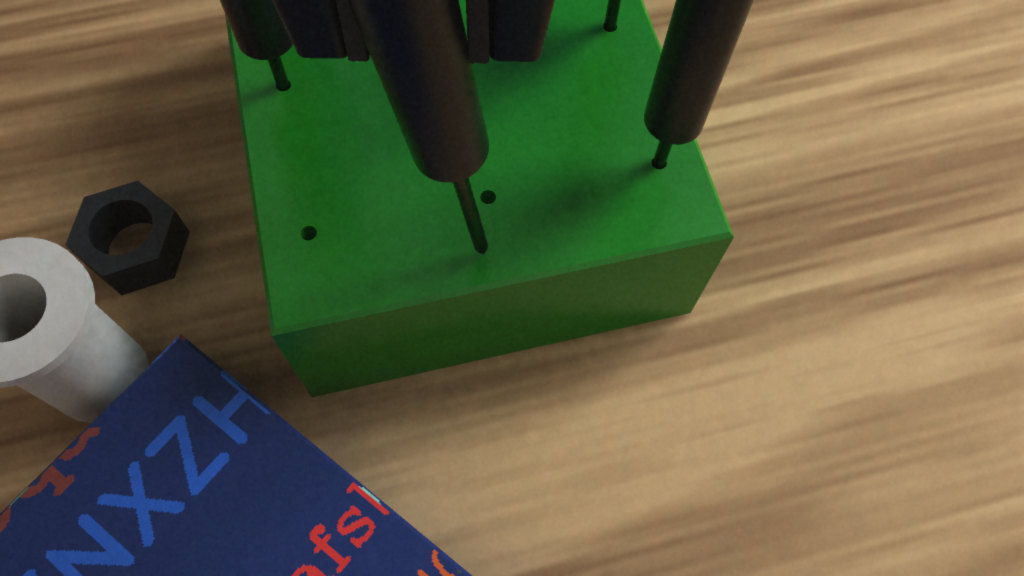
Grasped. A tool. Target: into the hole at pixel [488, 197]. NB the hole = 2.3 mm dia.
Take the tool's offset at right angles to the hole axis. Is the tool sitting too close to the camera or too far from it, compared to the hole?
Too close

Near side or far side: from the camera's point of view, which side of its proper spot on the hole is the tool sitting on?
Near side

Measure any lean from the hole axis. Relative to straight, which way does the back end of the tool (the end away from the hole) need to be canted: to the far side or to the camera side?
Far side

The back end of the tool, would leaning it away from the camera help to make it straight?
Yes

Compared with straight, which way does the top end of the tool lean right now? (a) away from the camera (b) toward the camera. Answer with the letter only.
b

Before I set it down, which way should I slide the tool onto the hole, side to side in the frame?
Right

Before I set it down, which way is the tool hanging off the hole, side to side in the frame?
Left

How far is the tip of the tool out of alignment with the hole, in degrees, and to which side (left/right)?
6 degrees, right
